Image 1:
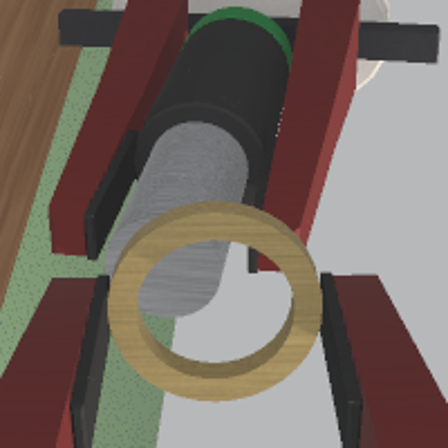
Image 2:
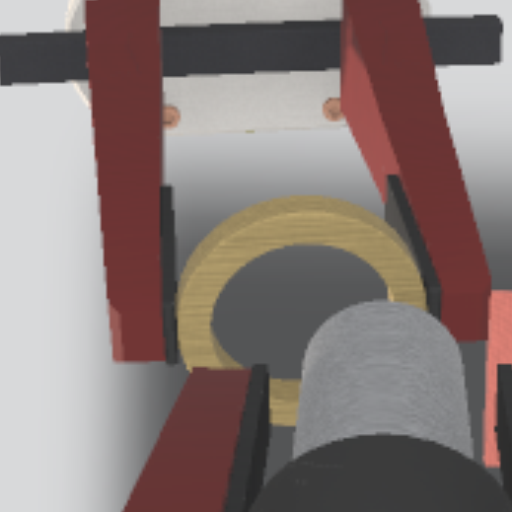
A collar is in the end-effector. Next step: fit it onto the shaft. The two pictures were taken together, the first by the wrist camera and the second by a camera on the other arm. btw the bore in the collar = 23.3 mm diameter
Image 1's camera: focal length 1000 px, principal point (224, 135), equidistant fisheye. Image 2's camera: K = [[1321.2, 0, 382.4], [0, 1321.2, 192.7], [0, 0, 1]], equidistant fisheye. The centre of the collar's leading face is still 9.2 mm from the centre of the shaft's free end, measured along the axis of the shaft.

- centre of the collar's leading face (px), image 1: (214, 296)
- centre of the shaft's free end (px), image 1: (162, 269)
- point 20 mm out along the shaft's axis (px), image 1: (135, 343)
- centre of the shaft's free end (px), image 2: (382, 373)
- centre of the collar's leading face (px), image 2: (303, 325)
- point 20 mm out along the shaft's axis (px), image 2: (382, 303)
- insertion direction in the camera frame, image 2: [0.00, 0.34, -0.94]
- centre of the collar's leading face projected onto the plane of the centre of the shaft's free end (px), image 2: (299, 358)
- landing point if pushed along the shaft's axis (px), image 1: (223, 264)
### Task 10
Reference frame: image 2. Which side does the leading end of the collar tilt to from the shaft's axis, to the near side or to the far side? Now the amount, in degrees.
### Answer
6 deg to the far side
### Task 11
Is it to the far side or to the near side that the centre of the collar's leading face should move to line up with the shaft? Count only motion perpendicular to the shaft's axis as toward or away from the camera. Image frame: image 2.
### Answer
far side
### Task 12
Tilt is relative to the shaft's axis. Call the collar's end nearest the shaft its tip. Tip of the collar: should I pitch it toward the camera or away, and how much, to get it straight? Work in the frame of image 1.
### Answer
Toward, 9°
